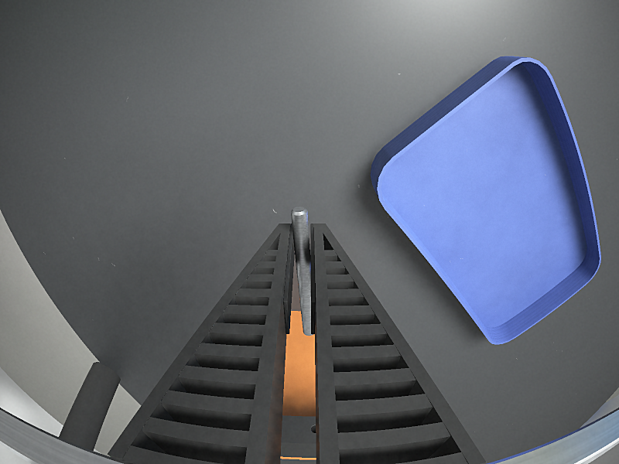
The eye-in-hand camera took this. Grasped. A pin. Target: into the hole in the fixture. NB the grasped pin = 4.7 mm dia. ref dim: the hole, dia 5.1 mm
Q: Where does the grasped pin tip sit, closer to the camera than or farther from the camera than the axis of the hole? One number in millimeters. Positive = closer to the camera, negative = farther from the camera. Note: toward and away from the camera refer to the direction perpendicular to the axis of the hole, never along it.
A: -3.8
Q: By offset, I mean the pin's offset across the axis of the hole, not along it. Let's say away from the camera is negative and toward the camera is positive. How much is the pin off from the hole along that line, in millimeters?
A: -3.8 mm
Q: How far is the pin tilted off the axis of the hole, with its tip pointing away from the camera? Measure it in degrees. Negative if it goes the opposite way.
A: +1
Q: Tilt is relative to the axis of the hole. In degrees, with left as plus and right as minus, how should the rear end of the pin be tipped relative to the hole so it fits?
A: -5°
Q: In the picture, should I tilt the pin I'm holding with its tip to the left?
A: Yes
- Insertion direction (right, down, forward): [-0.03, 0.86, 0.51]
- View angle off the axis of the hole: 23 deg
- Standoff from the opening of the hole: 83.3 mm
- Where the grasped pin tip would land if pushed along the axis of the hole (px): (304, 422)
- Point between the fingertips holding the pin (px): (302, 239)
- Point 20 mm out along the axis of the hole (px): (317, 414)
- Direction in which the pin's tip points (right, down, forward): [0.06, 0.86, 0.51]
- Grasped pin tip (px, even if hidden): (309, 332)
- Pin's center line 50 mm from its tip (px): (299, 213)
